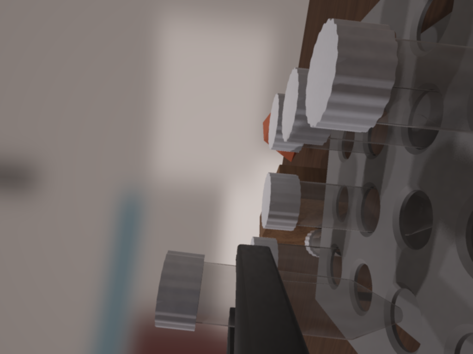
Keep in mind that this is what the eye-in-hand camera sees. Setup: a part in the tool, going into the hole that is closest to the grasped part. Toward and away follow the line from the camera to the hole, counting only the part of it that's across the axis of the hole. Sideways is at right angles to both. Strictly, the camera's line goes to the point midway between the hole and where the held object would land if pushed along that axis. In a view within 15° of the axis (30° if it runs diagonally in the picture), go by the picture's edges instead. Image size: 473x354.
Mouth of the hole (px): (401, 319)
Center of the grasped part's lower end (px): (399, 314)
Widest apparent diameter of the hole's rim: 65 px
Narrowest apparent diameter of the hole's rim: 31 px
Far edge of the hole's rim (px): (386, 317)
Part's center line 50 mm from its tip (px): (251, 297)
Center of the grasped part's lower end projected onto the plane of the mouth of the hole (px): (399, 314)
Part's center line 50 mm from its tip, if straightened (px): (250, 303)
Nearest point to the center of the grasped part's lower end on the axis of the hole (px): (400, 318)

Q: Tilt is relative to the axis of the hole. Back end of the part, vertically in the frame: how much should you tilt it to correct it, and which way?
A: 2°, down

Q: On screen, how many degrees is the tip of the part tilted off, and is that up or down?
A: 2°, down
